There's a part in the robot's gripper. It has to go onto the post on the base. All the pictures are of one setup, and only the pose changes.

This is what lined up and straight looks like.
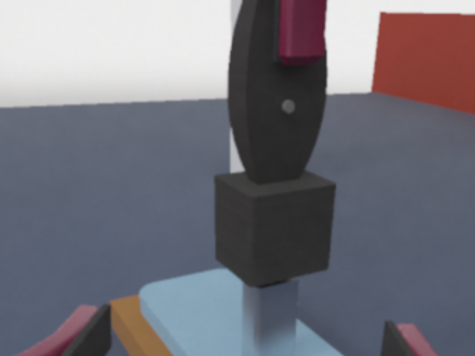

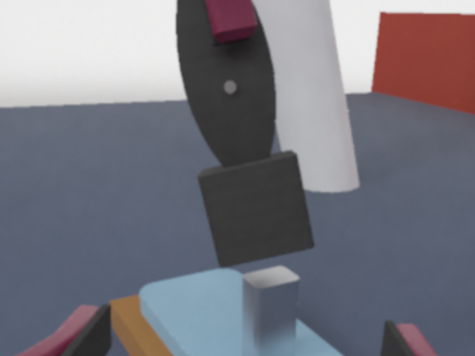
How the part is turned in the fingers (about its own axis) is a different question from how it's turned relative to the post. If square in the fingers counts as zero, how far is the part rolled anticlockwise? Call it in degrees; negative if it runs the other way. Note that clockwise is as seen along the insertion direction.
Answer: -20
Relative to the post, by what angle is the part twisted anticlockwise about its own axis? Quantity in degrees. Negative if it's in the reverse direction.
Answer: -28
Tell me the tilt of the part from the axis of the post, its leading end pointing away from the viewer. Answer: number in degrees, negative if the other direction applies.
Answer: -9
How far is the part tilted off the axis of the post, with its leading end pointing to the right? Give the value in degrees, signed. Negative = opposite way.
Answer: 14
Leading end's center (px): [265, 249]
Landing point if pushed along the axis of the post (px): [264, 275]
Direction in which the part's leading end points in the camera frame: [0.21, 0.93, 0.30]
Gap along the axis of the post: 8.5 mm
